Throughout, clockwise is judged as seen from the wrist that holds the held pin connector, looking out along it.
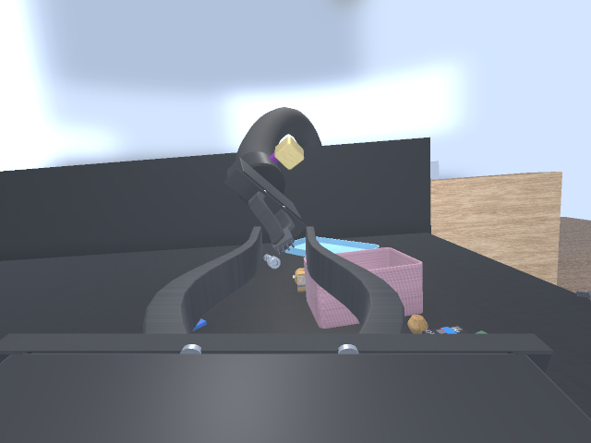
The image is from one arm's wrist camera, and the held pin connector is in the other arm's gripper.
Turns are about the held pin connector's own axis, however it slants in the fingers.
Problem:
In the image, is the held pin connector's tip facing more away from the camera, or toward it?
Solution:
Toward
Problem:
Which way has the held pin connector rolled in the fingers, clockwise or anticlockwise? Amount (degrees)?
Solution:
Anticlockwise, 16 degrees
